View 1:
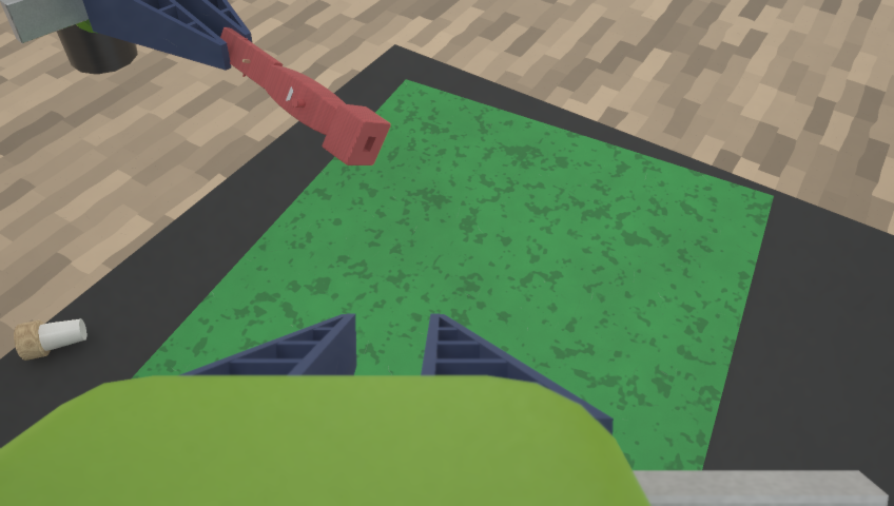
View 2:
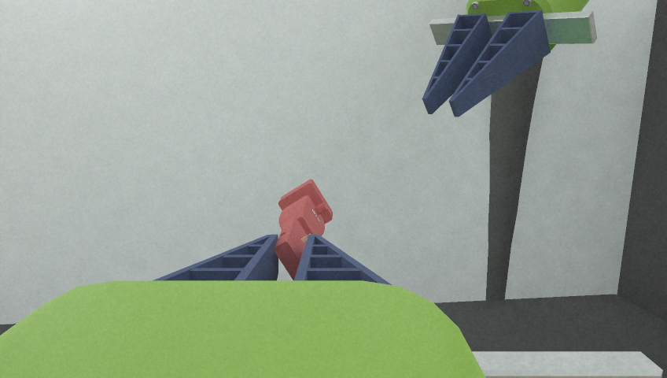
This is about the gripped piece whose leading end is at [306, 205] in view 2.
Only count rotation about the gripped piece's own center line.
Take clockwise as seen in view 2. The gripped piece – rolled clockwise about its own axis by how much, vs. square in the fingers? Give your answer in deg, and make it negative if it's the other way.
-32
